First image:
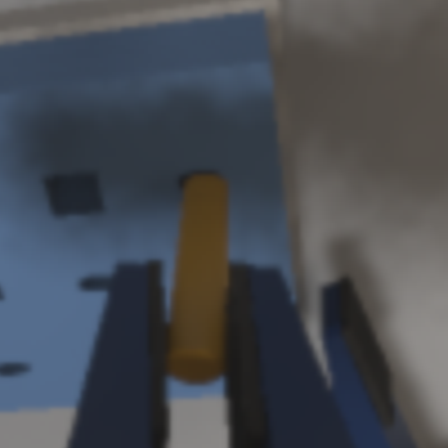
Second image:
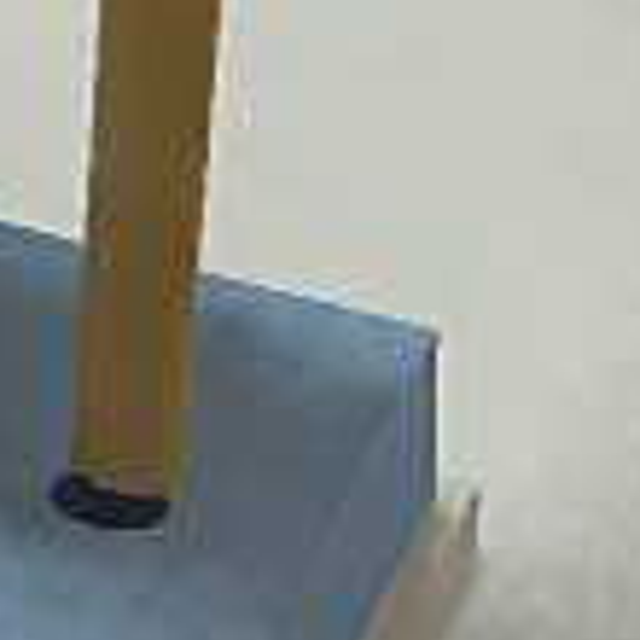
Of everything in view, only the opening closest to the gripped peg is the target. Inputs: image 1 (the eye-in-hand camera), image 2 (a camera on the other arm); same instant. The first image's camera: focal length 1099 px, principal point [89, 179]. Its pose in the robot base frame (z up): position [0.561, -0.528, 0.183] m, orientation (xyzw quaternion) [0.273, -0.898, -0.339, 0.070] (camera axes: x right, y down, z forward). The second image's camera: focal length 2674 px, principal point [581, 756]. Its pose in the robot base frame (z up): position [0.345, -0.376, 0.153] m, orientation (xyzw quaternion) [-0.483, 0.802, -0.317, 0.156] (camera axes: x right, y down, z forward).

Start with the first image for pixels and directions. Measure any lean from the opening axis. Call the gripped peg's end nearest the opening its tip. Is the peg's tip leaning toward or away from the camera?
It's leaning away from the camera.
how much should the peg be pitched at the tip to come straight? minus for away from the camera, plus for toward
+20°
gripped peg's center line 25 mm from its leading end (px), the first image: [203, 238]
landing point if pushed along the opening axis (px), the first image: [206, 179]
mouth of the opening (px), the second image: [109, 499]
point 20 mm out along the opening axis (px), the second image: [85, 272]
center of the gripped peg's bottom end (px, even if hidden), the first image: [207, 186]
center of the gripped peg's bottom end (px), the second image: [124, 480]
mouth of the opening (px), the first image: [201, 181]
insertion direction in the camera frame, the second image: [-0.06, 0.66, 0.75]
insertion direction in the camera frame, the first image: [0.06, -0.65, 0.76]
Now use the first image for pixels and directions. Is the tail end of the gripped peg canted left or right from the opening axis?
left
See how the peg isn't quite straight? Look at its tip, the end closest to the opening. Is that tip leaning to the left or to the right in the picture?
Right
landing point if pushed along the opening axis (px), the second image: [126, 500]
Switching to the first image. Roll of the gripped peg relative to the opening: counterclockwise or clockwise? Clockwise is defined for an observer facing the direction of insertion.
clockwise
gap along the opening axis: 2 mm
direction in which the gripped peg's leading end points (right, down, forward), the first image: [0.13, -0.35, 0.93]
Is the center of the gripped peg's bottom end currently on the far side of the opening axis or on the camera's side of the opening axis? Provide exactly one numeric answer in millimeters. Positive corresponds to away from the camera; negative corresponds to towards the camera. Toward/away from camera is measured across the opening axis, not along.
0
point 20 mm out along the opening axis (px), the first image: [203, 254]
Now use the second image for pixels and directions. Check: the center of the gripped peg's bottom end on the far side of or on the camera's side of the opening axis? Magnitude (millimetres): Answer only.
0 mm
